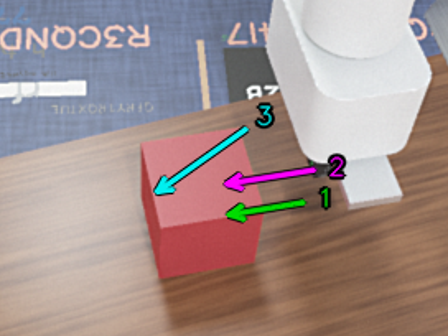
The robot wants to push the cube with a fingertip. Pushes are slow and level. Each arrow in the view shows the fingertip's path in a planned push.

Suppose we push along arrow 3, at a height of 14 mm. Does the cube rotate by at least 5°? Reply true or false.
true
